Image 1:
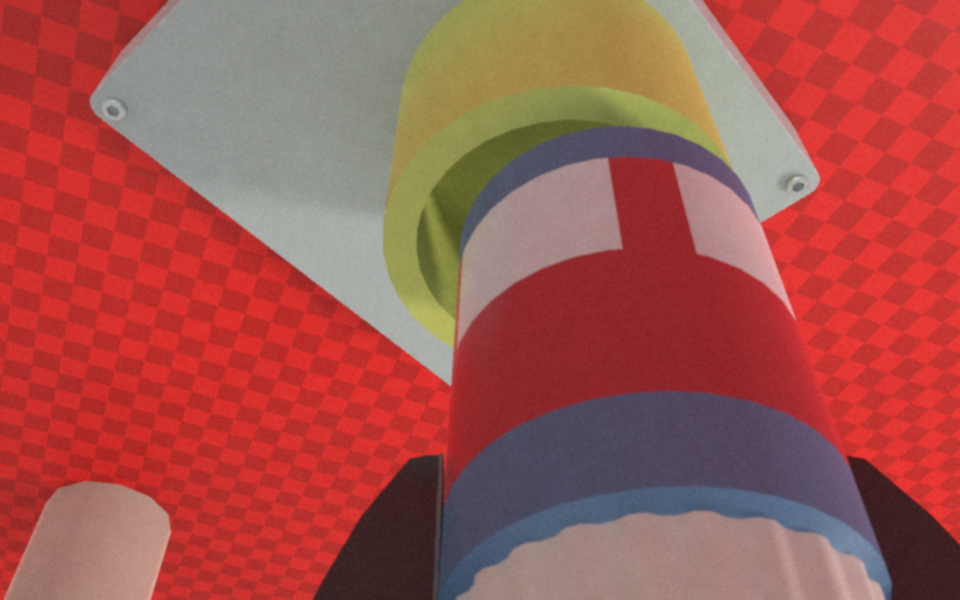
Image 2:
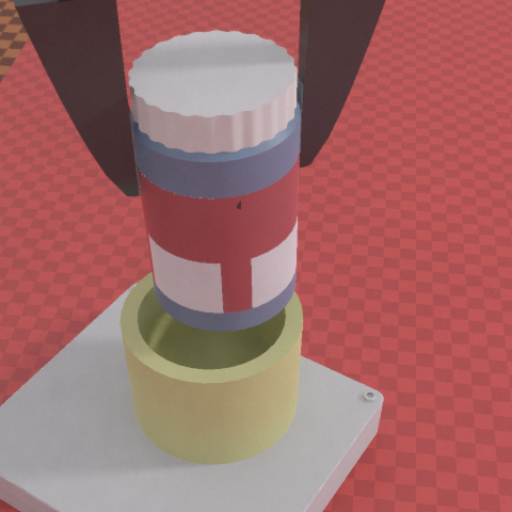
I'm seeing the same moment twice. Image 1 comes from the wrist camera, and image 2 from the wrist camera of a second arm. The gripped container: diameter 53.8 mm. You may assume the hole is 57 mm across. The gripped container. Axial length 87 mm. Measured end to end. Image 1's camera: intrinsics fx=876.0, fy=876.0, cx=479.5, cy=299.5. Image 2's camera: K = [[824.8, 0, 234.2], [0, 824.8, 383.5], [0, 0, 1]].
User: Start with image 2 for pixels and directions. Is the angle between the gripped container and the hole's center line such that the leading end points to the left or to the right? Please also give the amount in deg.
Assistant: right, 1 degree
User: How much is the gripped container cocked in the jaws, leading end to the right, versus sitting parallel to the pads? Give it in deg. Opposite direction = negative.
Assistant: 1
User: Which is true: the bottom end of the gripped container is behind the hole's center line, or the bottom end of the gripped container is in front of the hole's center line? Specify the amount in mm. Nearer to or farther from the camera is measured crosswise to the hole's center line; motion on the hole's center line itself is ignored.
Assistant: behind, 7.6 mm
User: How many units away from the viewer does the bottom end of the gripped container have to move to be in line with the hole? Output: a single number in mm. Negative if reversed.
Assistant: -7.6
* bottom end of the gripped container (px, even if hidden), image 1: (606, 249)
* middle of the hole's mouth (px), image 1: (561, 248)
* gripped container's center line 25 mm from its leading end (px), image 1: (619, 344)
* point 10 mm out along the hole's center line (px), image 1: (565, 281)
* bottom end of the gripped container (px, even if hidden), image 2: (225, 284)
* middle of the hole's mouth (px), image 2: (211, 314)
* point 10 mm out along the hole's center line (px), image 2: (210, 295)
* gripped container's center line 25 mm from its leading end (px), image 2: (222, 233)
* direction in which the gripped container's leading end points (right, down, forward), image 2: [0.03, 0.65, 0.76]
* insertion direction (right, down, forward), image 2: [0.01, 0.66, 0.75]
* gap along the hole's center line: 8.1 mm
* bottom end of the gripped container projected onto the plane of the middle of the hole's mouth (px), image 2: (225, 300)
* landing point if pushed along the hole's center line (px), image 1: (601, 223)
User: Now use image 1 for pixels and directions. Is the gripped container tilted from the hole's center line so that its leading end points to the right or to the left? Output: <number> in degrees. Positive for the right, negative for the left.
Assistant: 1
